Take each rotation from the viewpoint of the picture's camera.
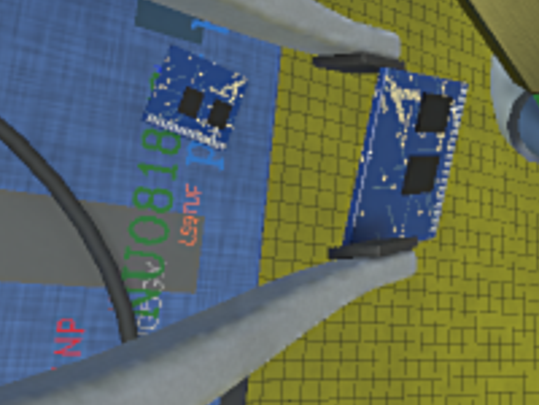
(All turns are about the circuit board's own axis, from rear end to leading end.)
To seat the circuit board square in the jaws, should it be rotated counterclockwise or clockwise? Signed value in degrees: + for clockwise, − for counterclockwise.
-17
